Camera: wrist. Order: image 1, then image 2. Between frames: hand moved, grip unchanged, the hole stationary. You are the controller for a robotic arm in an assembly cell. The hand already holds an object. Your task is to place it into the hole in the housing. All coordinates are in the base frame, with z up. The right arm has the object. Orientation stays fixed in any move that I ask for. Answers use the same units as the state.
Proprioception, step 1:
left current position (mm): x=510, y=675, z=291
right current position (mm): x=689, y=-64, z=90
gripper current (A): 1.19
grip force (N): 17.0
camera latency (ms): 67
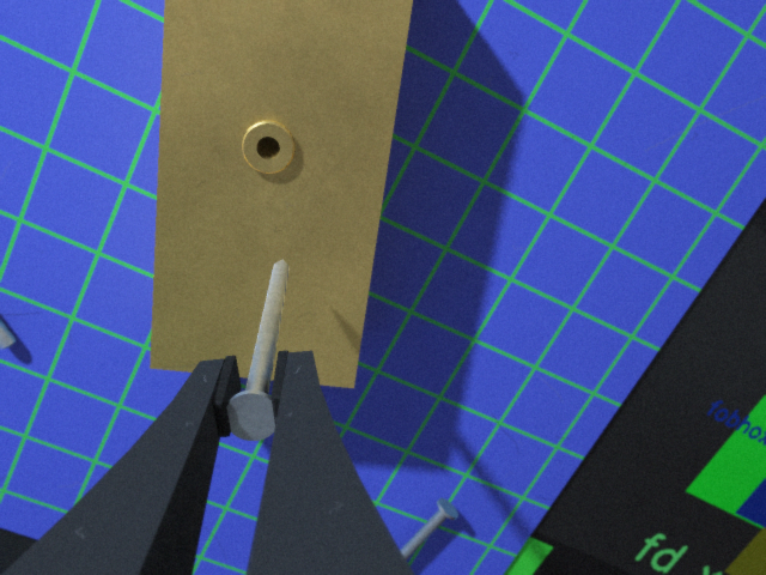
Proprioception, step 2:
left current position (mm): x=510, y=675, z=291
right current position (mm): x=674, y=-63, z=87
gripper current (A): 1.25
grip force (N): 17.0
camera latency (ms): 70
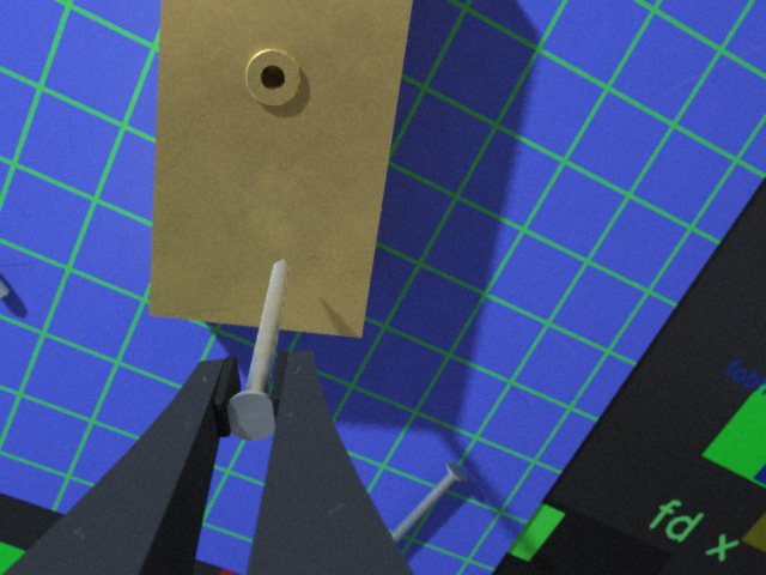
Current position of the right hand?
x=674, y=-63, z=87
